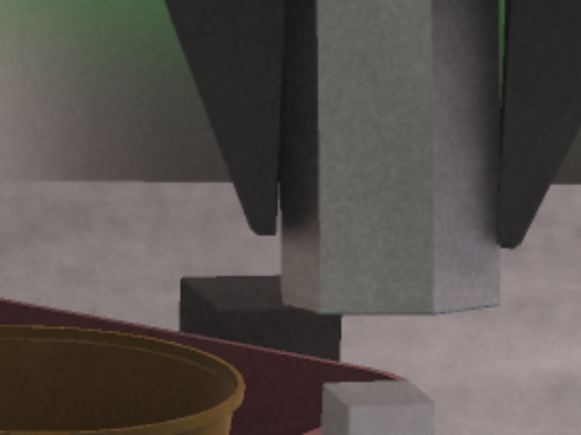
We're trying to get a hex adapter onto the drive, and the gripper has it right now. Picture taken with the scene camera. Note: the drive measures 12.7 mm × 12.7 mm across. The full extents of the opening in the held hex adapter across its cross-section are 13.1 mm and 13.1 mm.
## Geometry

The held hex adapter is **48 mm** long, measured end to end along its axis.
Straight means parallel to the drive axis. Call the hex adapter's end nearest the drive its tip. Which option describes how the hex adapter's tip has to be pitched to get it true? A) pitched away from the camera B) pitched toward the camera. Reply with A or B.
A
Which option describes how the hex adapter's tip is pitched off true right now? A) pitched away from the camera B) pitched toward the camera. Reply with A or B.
B
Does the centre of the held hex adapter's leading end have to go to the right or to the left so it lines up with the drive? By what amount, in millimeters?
left, 1.0 mm
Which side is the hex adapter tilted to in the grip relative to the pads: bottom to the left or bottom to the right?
right
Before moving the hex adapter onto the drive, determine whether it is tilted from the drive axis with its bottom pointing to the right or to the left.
right
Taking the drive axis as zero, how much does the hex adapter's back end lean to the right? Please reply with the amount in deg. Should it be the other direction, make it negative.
-3
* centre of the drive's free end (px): (379, 393)
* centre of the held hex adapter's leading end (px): (390, 305)
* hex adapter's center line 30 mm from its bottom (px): (388, 83)
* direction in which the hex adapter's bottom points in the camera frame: [0.00, 0.99, 0.12]
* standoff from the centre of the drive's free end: 12.5 mm
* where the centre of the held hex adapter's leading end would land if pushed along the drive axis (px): (386, 393)
